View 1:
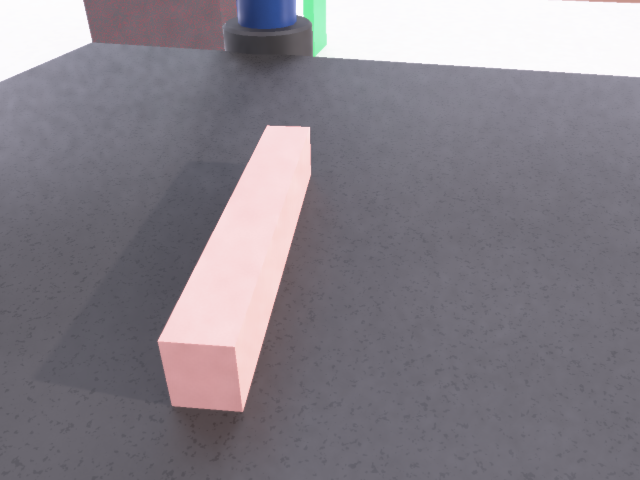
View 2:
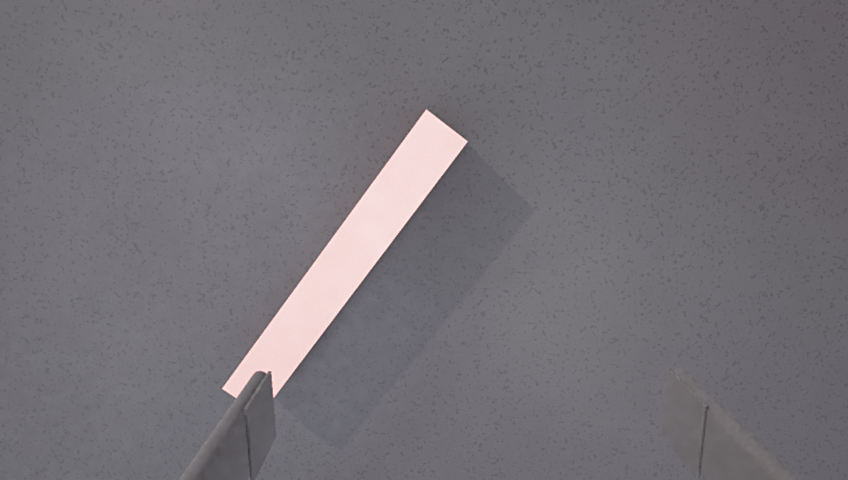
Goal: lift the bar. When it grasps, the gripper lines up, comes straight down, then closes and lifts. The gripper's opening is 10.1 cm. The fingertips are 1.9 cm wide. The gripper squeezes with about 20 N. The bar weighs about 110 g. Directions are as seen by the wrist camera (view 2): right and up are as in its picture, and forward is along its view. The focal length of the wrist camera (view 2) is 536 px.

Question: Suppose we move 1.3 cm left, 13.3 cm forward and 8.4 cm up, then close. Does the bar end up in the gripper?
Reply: Yes.

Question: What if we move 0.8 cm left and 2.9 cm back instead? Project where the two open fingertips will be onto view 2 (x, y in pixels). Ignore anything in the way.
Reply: (195, 447) and (689, 444)

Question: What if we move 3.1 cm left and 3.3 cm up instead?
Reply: (153, 277) and (542, 274)
